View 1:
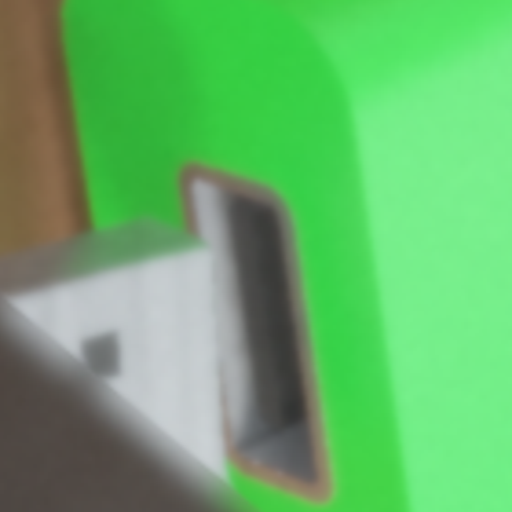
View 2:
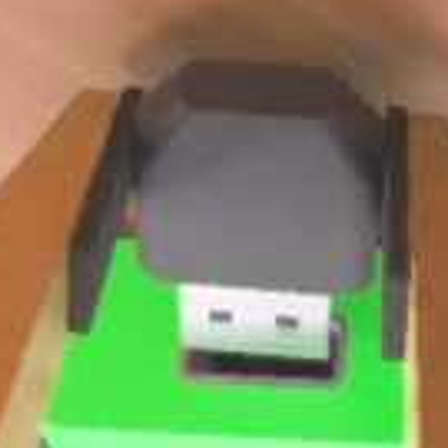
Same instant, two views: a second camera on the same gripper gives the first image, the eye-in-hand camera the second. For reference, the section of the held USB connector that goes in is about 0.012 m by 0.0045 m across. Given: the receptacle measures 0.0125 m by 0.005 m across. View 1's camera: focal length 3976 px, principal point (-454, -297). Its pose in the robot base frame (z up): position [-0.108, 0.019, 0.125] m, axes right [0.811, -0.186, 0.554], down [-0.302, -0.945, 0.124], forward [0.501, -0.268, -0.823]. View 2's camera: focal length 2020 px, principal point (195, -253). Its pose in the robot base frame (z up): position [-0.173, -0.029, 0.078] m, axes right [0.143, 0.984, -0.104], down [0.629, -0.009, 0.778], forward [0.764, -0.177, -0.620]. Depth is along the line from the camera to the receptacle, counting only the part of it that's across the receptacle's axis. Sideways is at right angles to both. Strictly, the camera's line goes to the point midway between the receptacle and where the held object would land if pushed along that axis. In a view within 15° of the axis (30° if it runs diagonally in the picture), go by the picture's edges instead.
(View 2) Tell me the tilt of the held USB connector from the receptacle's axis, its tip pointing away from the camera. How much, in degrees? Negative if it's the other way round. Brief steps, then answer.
Tip at (255, 329)
30 mm back along its center line: (258, 116)
If it were straight, that would be at (204, 156)
The difference has a component of 24.4 px farther from the camera
At about 12.5 px/mm, that's 24.4 / 12.5 = 2.0 mm
Its back end leans asin(2.0 / 30) = 4° that way, so its tip points closer to the camera
Final answer: -4

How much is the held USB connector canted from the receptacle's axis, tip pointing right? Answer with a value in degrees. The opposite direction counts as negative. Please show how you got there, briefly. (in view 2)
Tip at (255, 329)
30 mm back along its center line: (258, 116)
If it were straight, that would be at (204, 156)
The difference has a component of 63.7 px right
At about 14.09 px/mm, that's 63.7 / 14.09 = 4.5 mm
Its back end leans asin(4.5 / 30) = 9° that way, so its tip points left
Final answer: -9

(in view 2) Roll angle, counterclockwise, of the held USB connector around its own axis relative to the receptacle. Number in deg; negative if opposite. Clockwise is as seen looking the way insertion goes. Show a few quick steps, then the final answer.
Across its tip, its midline runs from (182, 323) to (328, 336)
Matched to the receptacle, that would run from (182, 322) to (328, 336)
So it's rolled about 1° counterclockwise
Final answer: +1

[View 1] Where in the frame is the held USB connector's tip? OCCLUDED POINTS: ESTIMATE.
(190, 369)

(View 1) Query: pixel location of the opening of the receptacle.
(256, 332)

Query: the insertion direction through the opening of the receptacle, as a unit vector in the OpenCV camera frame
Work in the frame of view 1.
[0.81, -0.30, 0.50]

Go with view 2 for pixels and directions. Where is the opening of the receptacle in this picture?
(262, 348)

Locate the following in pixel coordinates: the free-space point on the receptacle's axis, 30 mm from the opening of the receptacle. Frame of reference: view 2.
(212, 180)

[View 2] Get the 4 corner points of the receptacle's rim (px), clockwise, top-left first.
(191, 316), (338, 322), (334, 380), (185, 373)

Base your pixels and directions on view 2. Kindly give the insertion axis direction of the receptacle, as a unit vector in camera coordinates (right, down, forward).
[0.14, 0.63, 0.76]

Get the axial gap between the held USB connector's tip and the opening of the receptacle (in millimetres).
3.6

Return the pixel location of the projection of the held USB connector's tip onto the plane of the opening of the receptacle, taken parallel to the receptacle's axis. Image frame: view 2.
(260, 347)

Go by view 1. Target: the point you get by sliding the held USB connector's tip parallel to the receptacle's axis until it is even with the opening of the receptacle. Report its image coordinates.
(255, 334)
